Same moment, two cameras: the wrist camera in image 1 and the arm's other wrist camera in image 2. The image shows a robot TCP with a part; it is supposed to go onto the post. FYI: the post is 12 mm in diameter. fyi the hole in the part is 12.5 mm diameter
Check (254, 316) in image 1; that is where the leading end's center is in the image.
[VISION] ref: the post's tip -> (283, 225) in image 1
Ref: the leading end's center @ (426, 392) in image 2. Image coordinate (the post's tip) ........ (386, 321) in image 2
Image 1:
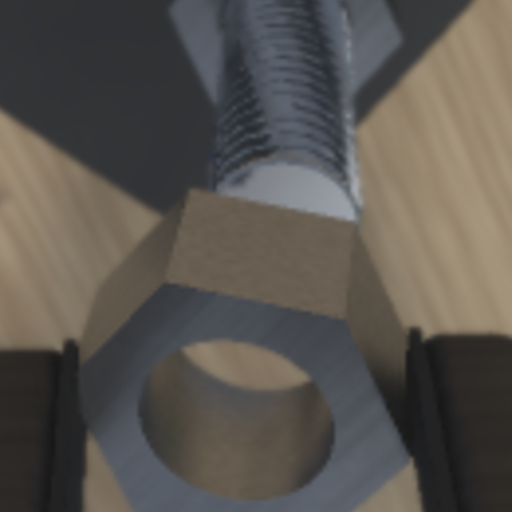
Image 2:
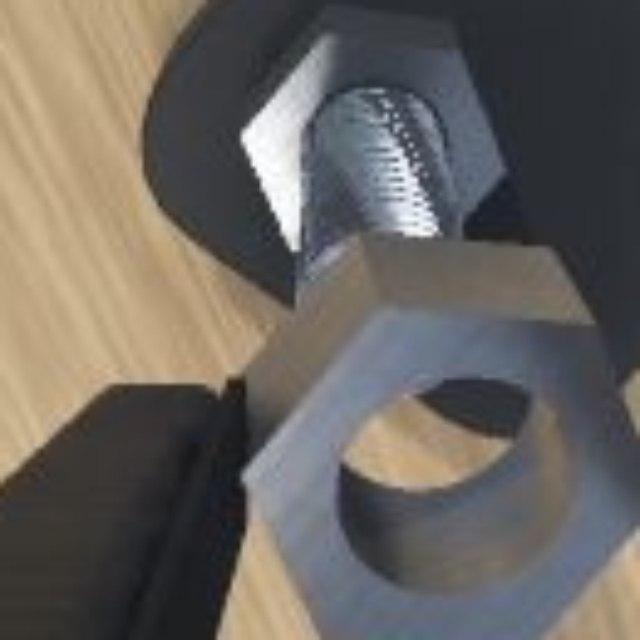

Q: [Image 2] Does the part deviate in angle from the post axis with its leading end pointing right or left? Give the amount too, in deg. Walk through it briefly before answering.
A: Leading end at (426, 392)
10 mm back along its center line: (457, 486)
If it were straight, that would be at (437, 487)
The difference has a component of 19.6 px right
At about 19.56 px/mm, that's 19.6 / 19.56 = 1.0 mm
Its back end leans asin(1.0 / 10) = 6° that way, so its leading end points left
So: 6 degrees left

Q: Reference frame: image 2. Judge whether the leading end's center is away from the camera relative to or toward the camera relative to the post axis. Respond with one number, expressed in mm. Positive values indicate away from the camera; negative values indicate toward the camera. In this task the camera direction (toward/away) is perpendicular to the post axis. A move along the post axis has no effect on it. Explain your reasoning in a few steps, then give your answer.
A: Image 2: leading end at (426, 392), post at (386, 321)
Image 1: leading end at (254, 316), post at (283, 225)
Let g be the gap along the axis, d the offset away from image 2's camera, and s the offset to the right in image 2
s ≈ 2.0 mm
In image 2 it looks 4.2 mm out along the axis: 0.44 g + 0.9 d - 0.02 s = 4.2
In image 1 it looks 6.1 mm out along the axis: 0.58 g - 0.81 d + 0.09 s = 6.1
Solving: g = 10.0 mm, d = -0.2 mm
So: -0.2

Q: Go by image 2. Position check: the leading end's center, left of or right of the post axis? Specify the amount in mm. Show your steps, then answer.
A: Leading end at (426, 392), post at (386, 321)
Gap along the axis ≈ 10.0 mm
Pushed straight on, it lands at (418, 315)
Its miss has a component of 31.9 px right
Scale that way ≈ 15.77 px/mm
Offset = 31.9 / 15.77 = 2.0 mm
So: 2.0 mm right
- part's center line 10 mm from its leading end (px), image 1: (235, 420)
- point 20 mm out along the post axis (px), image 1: (283, 417)
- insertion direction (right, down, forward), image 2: [-0.07, -0.27, 0.96]
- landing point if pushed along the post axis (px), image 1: (257, 229)
